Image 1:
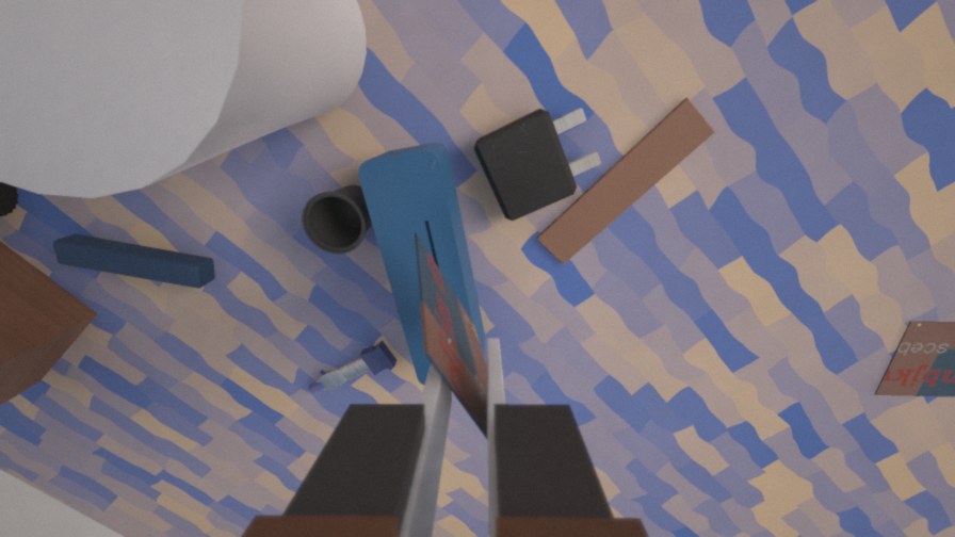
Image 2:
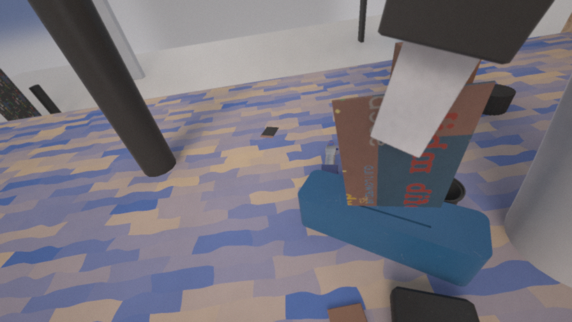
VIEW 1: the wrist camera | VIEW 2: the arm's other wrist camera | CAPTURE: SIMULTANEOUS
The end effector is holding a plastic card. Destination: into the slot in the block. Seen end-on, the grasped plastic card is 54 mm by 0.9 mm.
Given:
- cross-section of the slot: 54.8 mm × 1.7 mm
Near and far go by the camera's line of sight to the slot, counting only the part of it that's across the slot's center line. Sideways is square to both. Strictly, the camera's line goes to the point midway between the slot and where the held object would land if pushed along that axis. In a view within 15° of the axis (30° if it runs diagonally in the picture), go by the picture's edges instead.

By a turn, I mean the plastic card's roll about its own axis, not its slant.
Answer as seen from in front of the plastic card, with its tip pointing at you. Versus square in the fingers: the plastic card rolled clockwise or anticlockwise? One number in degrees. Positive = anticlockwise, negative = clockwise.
-26
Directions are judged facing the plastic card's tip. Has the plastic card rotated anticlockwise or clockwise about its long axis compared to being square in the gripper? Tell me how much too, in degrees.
clockwise, 26°
